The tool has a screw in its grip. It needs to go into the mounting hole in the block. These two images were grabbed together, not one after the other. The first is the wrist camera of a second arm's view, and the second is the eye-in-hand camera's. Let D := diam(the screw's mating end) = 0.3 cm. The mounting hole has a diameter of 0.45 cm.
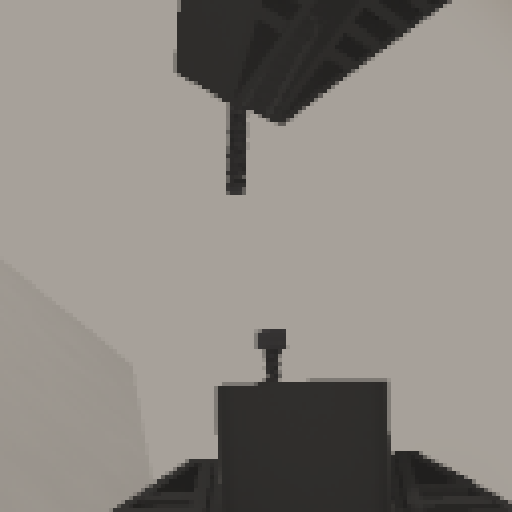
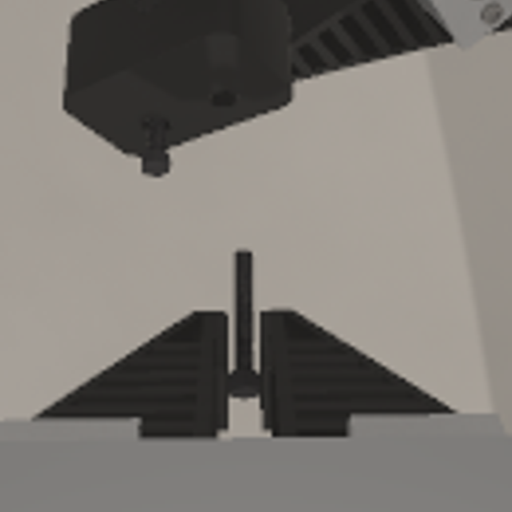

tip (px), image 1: (235, 193)
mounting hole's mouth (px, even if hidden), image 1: (270, 386)
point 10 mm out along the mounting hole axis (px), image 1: (267, 314)
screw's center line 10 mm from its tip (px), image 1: (237, 125)
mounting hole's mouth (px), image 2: (224, 100)
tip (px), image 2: (243, 253)
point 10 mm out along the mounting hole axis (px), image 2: (225, 149)
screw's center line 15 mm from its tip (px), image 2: (244, 340)
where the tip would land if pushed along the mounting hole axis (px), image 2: (240, 110)
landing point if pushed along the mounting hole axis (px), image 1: (242, 386)
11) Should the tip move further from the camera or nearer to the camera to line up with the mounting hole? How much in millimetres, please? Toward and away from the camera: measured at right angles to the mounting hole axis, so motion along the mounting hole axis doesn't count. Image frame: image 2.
2.9 mm nearer
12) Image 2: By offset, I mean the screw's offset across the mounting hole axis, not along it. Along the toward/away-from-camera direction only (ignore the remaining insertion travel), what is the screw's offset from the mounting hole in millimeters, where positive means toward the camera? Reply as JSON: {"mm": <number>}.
{"mm": -2.9}
